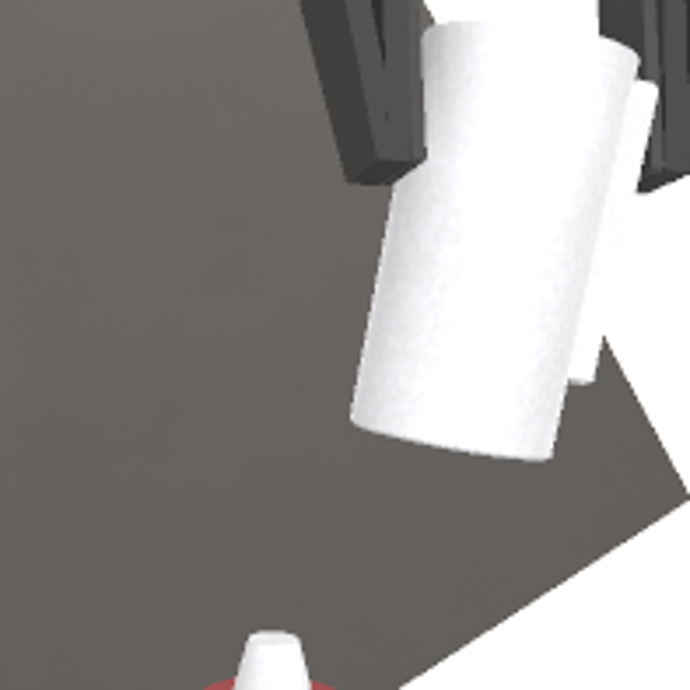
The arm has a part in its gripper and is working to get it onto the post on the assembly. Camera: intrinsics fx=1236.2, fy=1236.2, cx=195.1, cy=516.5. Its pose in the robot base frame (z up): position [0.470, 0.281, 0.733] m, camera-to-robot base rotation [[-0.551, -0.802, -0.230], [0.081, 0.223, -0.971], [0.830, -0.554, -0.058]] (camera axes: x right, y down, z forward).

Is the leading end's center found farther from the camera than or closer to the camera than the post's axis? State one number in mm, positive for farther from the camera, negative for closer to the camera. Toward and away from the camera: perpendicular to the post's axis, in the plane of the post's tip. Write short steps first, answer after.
Leading end at [448, 439], post at [273, 639]
Gap along the axis ≈ 17.9 mm
Pushed straight on, it lands at [438, 626]
Its miss has a component of 20.4 px farther from the camera
Scale that way ≈ 2.99 px/mm
Offset = 20.4 / 2.99 = 6.8 mm
Final answer: 6.8

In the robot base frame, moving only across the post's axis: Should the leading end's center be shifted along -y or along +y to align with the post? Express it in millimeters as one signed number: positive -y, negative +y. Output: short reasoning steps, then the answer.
Move right ≈ -15.2 mm, along [-0.54, 0.22, 0.81]
Move farther from the camera ≈ -6.8 mm, along [-0.15, -0.98, 0.16]
y: -15.2 × 0.22 + -6.8 × -0.98 = 3.3 mm
Final answer: -3.3

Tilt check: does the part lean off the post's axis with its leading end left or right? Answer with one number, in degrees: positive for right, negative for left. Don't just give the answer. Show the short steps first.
Leading end at [448, 439]
30 mm back along its center line: [517, 105]
If it were straight, that would be at [465, 100]
The difference has a component of 53.2 px right
At about 11.63 px/mm, that's 53.2 / 11.63 = 4.6 mm
Its rear end leans asin(4.6 / 30) = 9° that way, so its leading end points left
Final answer: -9

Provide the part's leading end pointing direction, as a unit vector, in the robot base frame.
[-0.73, 0.02, -0.68]

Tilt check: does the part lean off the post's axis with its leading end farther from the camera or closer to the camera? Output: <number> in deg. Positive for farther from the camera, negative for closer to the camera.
-2

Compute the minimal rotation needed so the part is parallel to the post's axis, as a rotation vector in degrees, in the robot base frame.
[0, 9, 0]
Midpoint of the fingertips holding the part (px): [522, 177]
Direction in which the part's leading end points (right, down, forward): [-0.17, 0.97, 0.18]
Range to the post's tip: 11.4 cm
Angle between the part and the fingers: 17 degrees
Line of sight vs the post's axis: 73 degrees
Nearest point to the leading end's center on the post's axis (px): [278, 444]
